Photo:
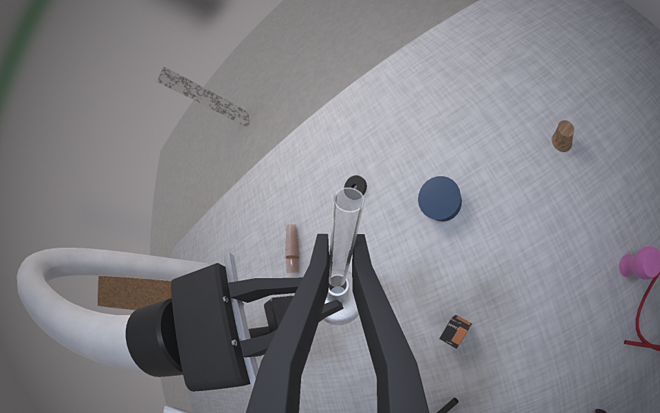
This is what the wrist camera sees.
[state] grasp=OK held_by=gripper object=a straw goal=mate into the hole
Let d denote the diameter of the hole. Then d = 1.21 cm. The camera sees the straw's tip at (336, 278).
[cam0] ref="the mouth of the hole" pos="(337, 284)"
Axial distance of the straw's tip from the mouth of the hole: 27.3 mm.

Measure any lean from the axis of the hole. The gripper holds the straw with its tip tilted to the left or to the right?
The tip is tilted to the left.
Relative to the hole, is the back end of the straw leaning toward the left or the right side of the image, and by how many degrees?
Toward the right side, 4 degrees
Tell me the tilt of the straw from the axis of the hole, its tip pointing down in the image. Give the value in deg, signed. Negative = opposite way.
+5
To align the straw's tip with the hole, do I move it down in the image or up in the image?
up
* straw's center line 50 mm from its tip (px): (343, 233)
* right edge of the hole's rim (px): (346, 284)
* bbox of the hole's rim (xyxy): [328, 275, 346, 293]
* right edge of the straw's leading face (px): (345, 278)
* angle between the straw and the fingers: 80°
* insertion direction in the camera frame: [0.04, 0.51, 0.86]
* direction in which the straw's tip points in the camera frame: [-0.04, 0.58, 0.81]
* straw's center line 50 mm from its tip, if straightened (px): (334, 243)
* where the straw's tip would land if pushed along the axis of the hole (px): (337, 289)
